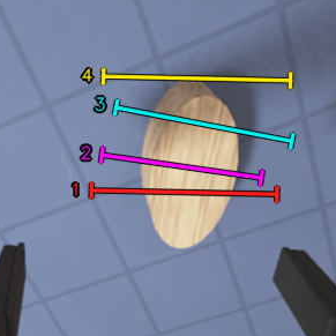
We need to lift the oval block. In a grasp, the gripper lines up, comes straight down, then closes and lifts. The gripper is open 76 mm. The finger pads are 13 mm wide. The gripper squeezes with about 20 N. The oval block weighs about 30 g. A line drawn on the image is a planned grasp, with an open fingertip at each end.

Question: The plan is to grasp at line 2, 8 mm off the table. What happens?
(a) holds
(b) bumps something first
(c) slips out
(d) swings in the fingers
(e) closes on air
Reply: a
